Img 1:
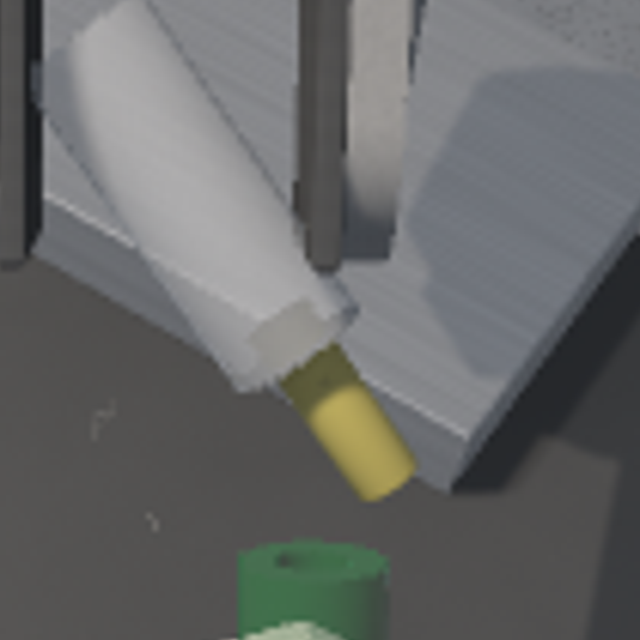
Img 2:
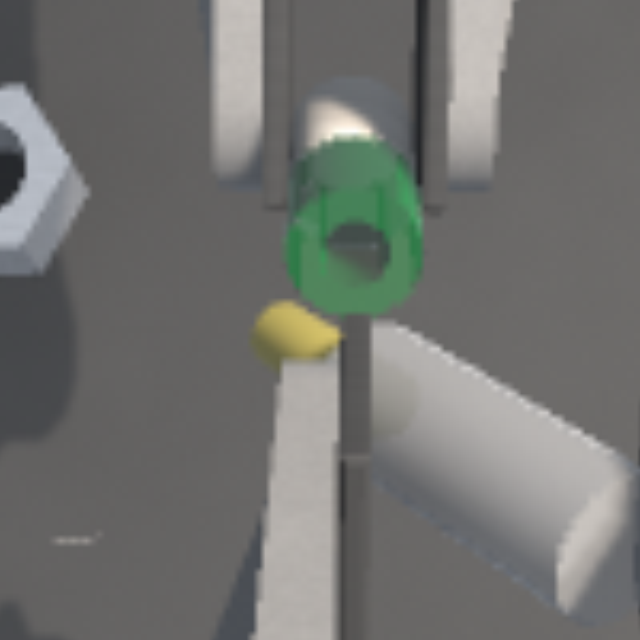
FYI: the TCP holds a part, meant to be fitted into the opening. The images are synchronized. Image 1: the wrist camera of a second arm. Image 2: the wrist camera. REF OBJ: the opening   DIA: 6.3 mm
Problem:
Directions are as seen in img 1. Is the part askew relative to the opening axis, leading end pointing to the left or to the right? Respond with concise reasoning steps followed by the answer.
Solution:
Leading end at [390, 482]
30 mm back along its center line: [181, 181]
If it were straight, that would be at [401, 111]
The difference has a component of 218.5 px to the left
At about 12.75 px/mm, that's 218.5 / 12.75 = 17.1 mm
Its tail end leans asin(17.1 / 30) = 35° that way, so its leading end points to the right
So: Right

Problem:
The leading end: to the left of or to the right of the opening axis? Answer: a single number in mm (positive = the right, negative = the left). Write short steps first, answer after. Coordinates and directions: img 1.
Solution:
Leading end at [390, 482], opening at [313, 561]
Gap along the axis ≈ 5.3 mm
Pushed straight in, it lands at [388, 544]
Its miss has a component of 75.1 px to the right
Scale that way ≈ 12.29 px/mm
Offset = 75.1 / 12.29 = 6.1 mm
So: 6.1

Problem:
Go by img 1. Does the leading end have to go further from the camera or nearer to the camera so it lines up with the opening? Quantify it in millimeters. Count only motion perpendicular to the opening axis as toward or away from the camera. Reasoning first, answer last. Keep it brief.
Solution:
Img 1: leading end at [390, 482], opening at [313, 561]
Img 2: leading end at [277, 332], opening at [354, 254]
Let g be the gap along the axis, d the offset away from img 1's camera, and s the offset to the right in img 1
s ≈ 6.1 mm
In img 1 it looks 6.6 mm out along the axis: 0.96 g + 0.27 d = 6.6
In img 2 it looks 6.6 mm out along the axis: 0.39 g + 0.91 d - 0.12 s = 6.6
Solving: g = 5.2 mm, d = 5.8 mm
So: Nearer, 5.8 mm
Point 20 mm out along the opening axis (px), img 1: [318, 315]
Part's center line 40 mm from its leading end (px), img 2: [583, 527]
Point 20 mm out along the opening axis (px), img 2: [357, 352]
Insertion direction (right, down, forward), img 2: [0.00, -0.36, 0.93]
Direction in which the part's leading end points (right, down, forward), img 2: [-0.57, -0.31, 0.76]
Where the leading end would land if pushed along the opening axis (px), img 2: [279, 307]

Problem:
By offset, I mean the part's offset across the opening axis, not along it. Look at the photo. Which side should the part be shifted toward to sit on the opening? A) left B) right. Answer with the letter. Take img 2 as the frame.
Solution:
B

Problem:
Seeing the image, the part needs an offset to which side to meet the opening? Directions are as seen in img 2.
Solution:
The right
